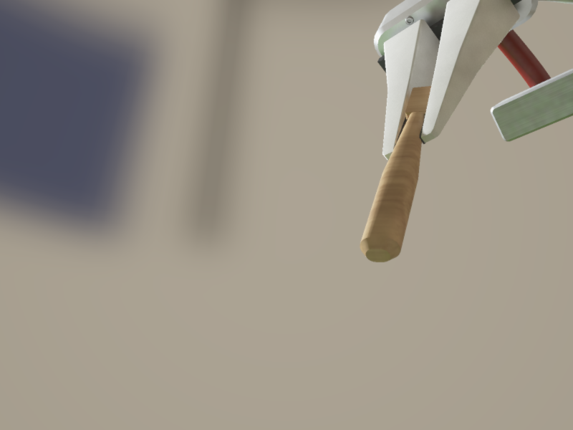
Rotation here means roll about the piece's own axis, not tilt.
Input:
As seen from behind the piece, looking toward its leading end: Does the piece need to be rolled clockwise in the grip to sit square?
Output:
Yes
